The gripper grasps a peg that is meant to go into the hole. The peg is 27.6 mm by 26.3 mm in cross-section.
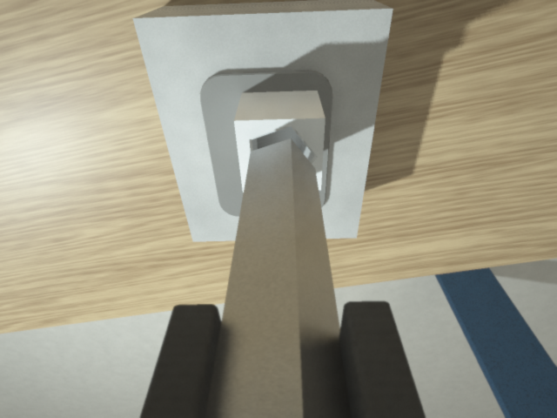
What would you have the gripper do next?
It's lined up and straight, so guide it straight in.

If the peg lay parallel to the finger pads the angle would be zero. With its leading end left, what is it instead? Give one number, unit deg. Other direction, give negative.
-0.5
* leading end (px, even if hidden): [280, 167]
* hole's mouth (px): [280, 158]
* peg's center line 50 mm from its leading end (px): [279, 254]
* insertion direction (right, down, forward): [0.00, -0.61, 0.79]
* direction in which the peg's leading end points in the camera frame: [0.01, -0.61, 0.79]
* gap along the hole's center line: 8.2 mm
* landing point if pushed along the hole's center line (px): [280, 158]
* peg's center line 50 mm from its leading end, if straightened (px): [280, 254]
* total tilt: 0.5 degrees
